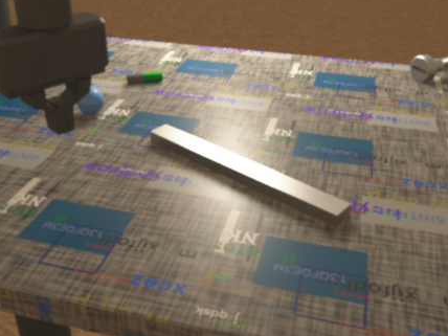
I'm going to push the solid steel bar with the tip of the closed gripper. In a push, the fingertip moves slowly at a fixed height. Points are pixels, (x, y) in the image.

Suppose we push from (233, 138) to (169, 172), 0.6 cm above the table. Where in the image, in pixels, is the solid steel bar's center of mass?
(239, 168)

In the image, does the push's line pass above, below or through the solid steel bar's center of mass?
Above it

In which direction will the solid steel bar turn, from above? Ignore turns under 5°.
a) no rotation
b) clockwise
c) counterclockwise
c
